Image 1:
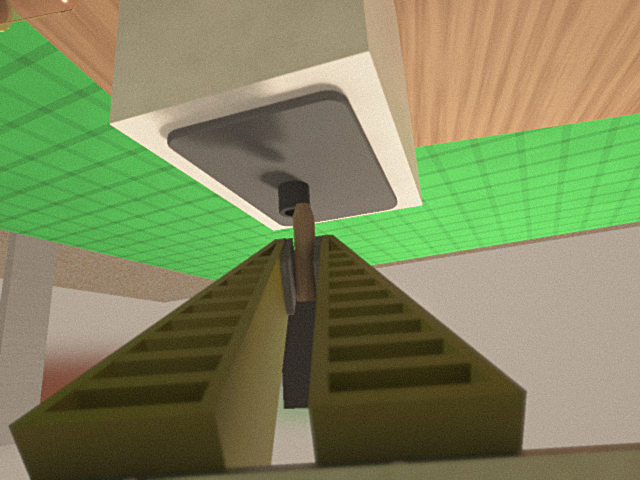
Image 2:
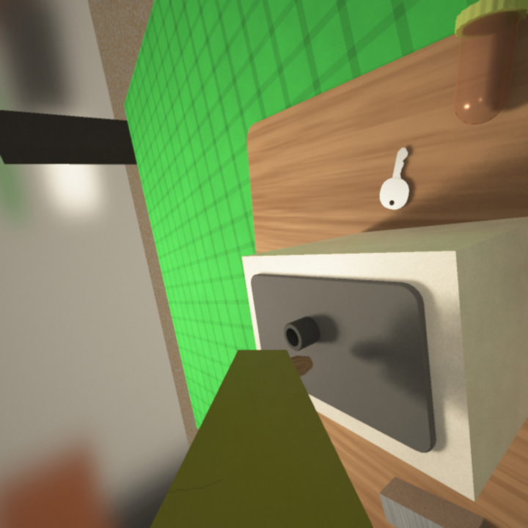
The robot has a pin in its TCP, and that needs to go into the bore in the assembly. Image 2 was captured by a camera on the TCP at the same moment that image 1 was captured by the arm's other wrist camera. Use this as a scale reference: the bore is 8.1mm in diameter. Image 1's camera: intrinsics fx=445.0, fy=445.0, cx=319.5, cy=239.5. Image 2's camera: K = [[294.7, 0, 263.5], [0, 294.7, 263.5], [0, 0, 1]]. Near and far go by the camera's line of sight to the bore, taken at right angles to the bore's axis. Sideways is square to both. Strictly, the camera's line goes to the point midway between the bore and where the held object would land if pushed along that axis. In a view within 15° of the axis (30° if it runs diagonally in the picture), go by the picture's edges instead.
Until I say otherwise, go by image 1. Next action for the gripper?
Swing the pin's rear end 9° nearer to the camera, pivoting on its tip. Shift the pin 3.0 mm to the left and 12.7 mm further from the camera. Then slide it straight in.
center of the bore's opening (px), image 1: [294, 212]
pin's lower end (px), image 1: [302, 204]
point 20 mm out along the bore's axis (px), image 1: [297, 264]
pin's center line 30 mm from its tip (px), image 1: [307, 290]
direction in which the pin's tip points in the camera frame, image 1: [-0.06, -0.99, 0.12]
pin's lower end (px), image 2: [309, 362]
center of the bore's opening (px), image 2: [292, 337]
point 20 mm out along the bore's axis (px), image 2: [253, 354]
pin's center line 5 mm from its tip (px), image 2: [298, 365]
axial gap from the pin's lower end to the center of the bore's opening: 1.7 mm
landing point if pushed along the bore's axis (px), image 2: [312, 360]
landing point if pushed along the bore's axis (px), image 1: [302, 199]
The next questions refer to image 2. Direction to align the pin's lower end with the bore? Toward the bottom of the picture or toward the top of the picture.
up
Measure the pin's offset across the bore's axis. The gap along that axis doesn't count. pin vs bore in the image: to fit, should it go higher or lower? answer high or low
high
